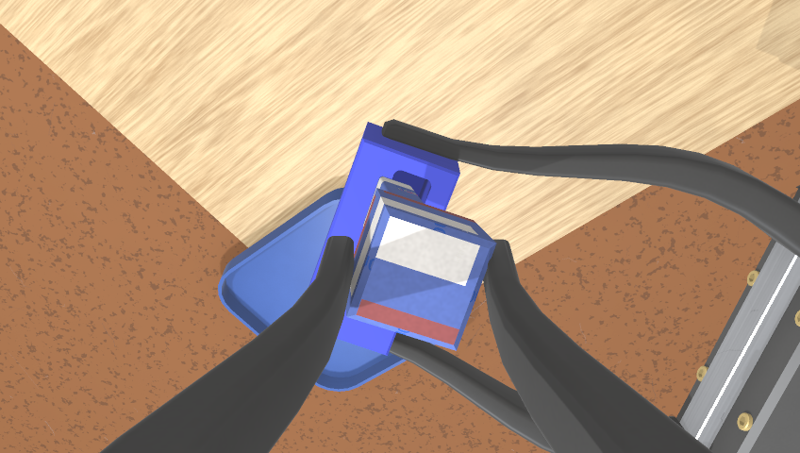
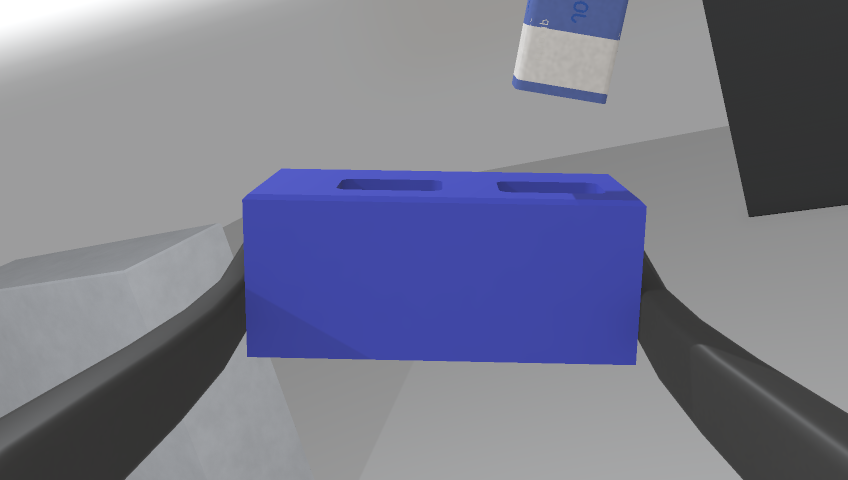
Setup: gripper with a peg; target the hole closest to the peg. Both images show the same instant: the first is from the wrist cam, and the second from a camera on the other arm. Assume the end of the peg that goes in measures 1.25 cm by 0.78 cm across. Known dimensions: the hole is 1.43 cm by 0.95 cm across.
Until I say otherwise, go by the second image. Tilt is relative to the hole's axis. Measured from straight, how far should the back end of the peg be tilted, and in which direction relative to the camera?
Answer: 2°, away from the camera
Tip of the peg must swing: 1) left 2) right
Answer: 2
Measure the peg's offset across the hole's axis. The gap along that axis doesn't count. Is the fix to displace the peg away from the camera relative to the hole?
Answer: No
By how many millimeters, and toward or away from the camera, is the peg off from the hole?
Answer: 4.4 mm away from the camera.
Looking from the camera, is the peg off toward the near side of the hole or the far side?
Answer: Far side
